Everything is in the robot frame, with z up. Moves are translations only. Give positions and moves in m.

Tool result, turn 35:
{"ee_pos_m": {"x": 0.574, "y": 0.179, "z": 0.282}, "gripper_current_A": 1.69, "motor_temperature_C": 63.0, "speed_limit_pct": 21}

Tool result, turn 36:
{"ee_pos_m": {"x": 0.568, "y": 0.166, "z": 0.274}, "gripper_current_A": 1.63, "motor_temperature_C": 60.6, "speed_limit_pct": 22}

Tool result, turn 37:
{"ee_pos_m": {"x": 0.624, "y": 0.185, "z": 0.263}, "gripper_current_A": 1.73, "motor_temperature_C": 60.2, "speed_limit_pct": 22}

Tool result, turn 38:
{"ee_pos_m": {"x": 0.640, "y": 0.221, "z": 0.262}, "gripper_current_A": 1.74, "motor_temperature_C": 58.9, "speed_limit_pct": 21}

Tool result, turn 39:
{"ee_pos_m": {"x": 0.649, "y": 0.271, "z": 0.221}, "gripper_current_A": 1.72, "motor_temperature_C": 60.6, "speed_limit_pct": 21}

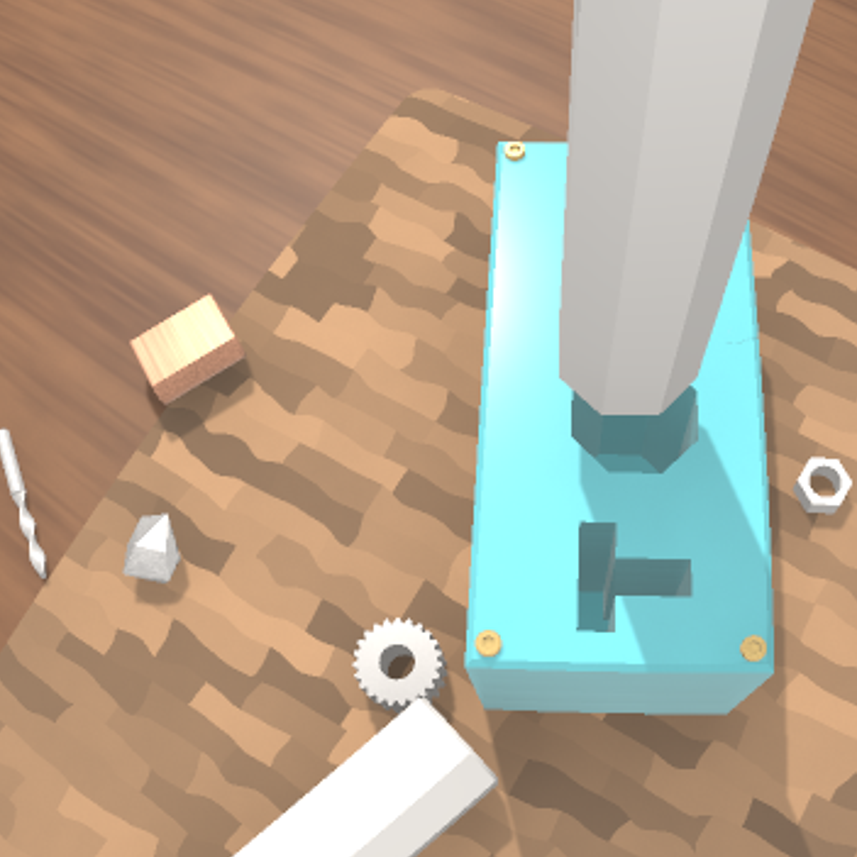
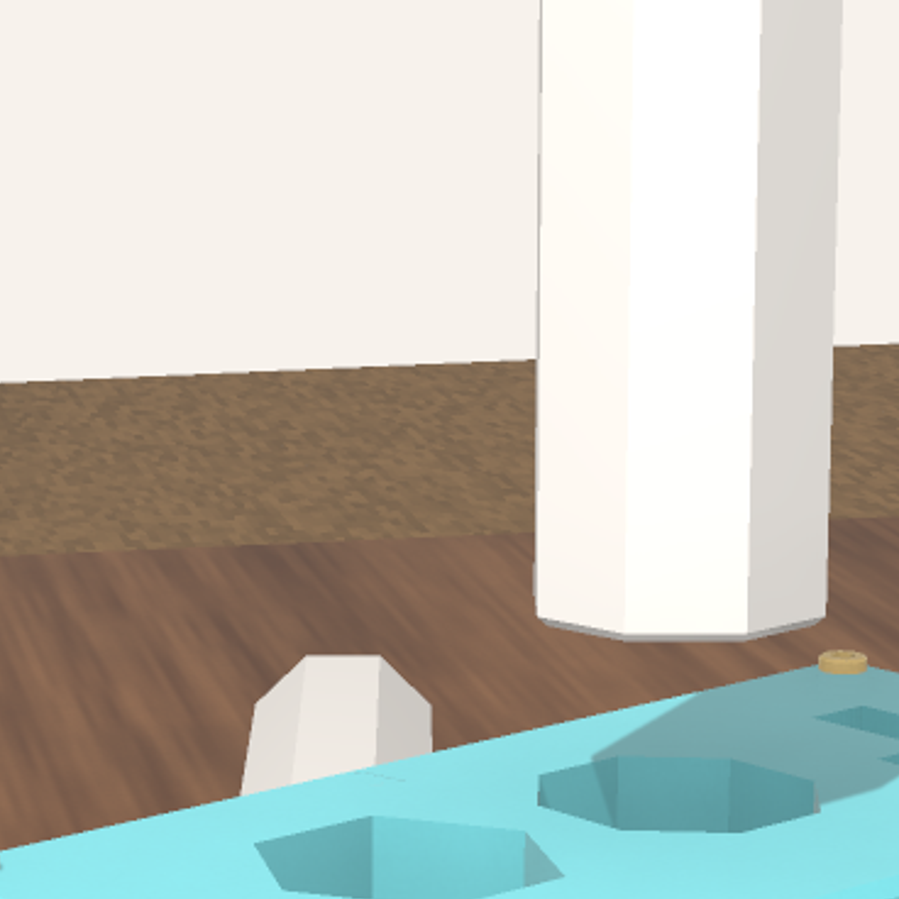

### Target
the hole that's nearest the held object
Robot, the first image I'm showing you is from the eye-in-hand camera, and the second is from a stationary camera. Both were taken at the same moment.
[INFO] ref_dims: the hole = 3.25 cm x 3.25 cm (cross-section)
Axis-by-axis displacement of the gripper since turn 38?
{"x": 0.009, "y": 0.050, "z": -0.041}
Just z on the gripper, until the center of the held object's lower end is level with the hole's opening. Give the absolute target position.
{"x": 0.649, "y": 0.271, "z": 0.198}
